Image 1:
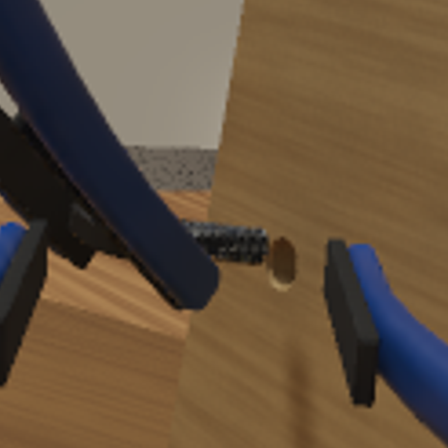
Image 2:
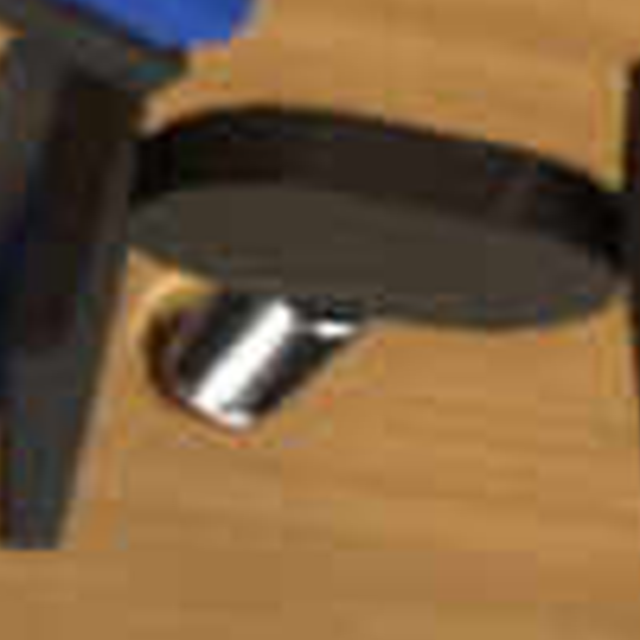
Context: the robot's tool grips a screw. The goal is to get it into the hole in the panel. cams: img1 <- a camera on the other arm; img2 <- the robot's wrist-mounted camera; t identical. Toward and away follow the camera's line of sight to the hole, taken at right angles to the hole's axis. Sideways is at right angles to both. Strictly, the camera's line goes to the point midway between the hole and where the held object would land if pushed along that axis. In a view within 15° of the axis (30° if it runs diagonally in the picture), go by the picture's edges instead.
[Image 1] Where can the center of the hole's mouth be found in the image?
[281, 263]

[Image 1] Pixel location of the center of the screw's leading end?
[260, 247]

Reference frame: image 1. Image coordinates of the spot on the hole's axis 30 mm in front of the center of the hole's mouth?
[77, 263]

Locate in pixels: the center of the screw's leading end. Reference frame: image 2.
[230, 364]

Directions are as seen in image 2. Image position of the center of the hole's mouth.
[217, 343]

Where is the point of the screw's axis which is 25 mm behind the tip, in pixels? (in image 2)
[431, 169]

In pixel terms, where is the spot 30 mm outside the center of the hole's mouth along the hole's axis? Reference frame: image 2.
[371, 42]

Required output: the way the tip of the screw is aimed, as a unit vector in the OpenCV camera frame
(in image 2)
[-0.35, 0.25, 0.90]

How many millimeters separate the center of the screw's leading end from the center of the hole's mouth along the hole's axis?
4 mm

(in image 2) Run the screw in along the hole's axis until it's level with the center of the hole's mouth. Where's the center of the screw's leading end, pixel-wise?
[213, 396]

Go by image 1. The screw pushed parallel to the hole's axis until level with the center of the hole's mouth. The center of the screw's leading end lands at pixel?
[284, 247]

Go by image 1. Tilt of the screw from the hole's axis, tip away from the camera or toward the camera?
toward

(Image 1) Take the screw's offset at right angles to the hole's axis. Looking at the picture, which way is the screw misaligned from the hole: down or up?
Up

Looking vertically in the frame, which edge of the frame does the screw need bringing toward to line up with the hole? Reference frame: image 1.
The bottom edge

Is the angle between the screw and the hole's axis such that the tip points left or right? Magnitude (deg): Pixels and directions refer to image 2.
left, 7 deg

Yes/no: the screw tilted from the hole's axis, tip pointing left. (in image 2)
yes
